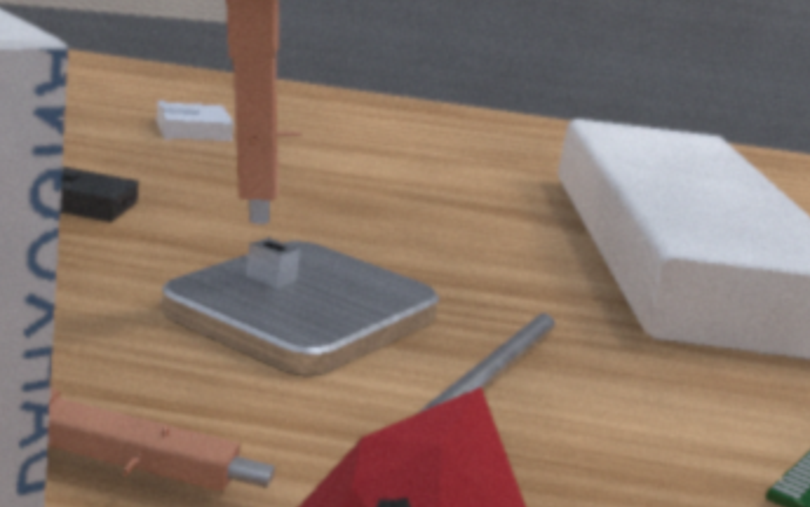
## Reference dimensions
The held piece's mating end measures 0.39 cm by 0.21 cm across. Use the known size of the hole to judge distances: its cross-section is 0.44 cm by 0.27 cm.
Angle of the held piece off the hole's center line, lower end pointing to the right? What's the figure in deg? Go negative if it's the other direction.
7

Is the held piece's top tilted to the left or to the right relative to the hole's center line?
left

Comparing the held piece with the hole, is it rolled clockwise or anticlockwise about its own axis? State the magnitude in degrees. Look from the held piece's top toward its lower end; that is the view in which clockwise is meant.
Can't tell exactly from this view: probably between 24 deg anticlockwise and 75 deg anticlockwise. A closer look or another angle would help.

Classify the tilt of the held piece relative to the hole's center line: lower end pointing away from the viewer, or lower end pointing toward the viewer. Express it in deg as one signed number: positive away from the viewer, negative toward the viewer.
10

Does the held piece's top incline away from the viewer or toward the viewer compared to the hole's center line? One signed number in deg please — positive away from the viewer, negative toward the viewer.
-10

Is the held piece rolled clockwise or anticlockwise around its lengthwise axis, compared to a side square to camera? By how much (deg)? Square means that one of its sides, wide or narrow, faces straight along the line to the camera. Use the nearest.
Unclear from this view: somewhere between 38 deg clockwise and 12 deg anticlockwise. A closer look or another angle would help.

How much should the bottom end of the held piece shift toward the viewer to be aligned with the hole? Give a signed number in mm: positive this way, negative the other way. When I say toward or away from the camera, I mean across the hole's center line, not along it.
-2.4

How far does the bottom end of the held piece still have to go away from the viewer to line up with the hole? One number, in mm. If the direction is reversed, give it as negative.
2.4

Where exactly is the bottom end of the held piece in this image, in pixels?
(259, 220)

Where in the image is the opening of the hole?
(274, 246)

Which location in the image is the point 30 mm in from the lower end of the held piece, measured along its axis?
(254, 61)

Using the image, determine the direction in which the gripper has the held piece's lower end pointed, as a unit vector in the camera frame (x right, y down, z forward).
[0.03, 0.86, 0.50]

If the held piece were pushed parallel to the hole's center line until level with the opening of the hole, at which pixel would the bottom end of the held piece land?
(256, 248)
